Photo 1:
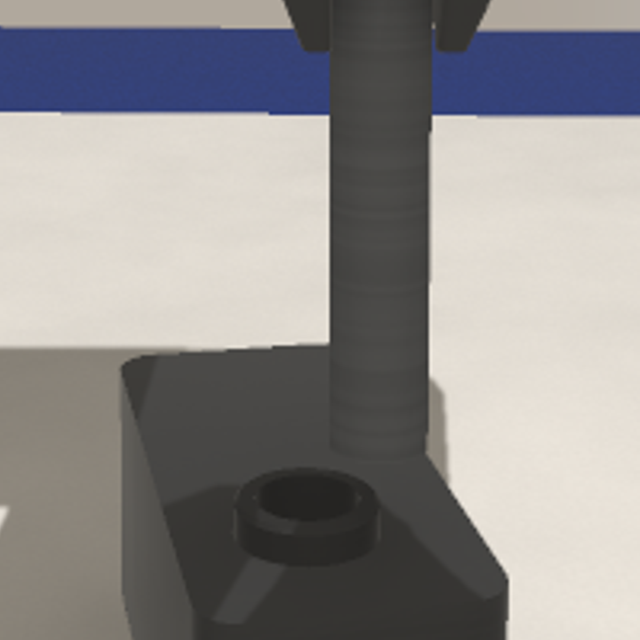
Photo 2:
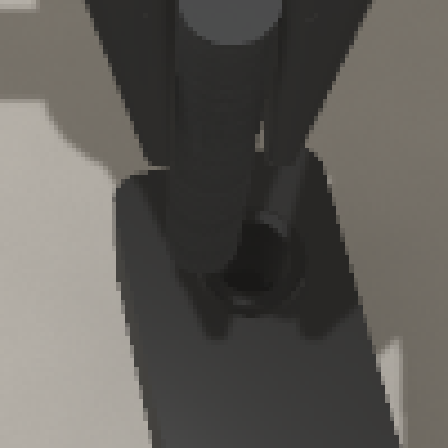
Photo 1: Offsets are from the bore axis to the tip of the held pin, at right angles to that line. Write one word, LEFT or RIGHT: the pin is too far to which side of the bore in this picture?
RIGHT

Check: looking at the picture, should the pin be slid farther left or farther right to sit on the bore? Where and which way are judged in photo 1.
Farther left
